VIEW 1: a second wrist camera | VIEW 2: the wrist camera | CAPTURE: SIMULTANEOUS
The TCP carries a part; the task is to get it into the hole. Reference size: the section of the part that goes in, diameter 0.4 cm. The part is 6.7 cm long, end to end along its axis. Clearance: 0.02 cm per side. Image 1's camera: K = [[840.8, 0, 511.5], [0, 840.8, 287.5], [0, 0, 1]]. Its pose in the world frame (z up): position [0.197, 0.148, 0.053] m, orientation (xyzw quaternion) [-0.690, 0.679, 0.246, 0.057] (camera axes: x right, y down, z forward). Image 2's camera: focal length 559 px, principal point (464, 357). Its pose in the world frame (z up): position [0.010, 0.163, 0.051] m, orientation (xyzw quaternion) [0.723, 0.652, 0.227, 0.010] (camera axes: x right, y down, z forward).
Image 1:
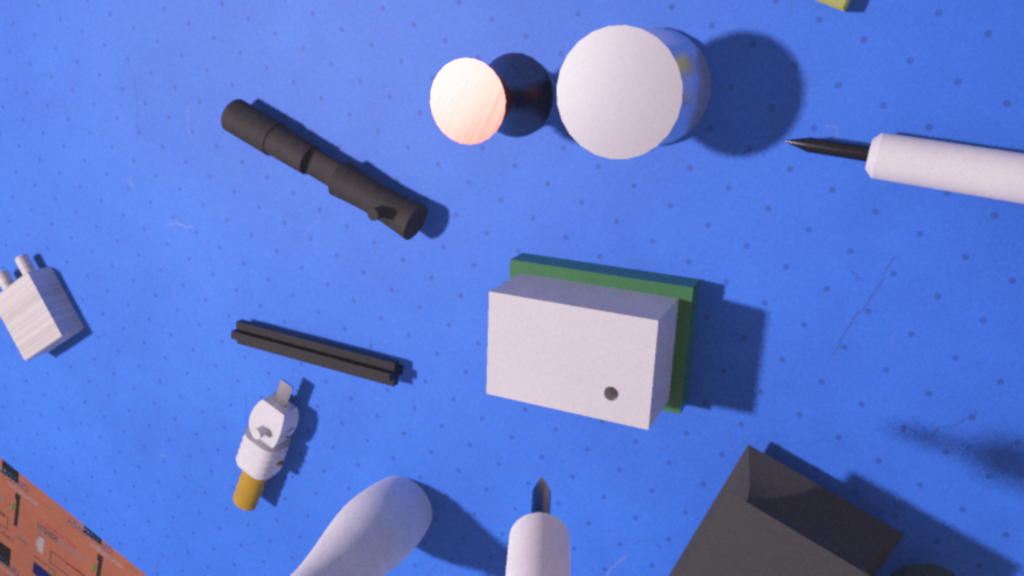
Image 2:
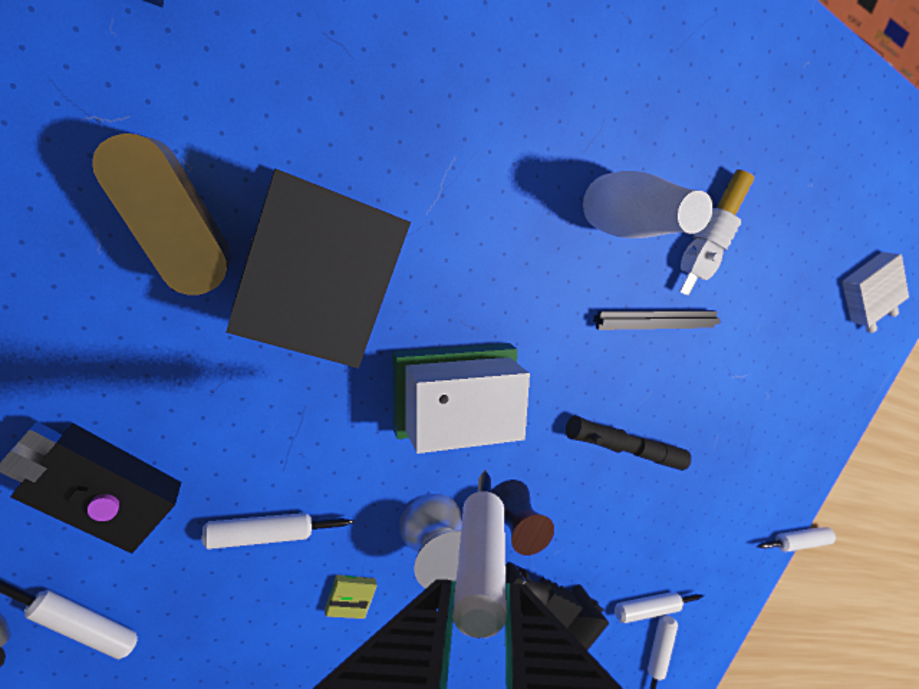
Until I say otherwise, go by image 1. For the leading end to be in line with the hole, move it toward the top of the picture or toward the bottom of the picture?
down

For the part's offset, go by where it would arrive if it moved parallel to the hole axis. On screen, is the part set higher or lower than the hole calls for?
higher

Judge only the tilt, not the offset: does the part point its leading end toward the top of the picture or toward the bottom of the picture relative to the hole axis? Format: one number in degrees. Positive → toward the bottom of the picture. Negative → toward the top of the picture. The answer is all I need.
-1

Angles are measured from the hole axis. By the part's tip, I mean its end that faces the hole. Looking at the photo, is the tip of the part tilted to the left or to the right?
To the left.
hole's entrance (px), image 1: (611, 393)
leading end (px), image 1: (542, 477)
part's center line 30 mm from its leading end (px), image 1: (538, 561)
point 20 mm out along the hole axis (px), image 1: (586, 422)
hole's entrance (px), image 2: (443, 399)
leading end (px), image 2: (485, 470)
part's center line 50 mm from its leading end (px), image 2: (481, 571)
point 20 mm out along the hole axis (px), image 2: (458, 419)
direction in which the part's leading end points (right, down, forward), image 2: [0.05, -0.30, 0.95]
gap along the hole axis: 55 mm
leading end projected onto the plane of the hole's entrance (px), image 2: (438, 405)
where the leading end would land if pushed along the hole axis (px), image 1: (619, 387)

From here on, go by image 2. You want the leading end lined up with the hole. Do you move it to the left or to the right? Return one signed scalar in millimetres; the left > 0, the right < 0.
-2
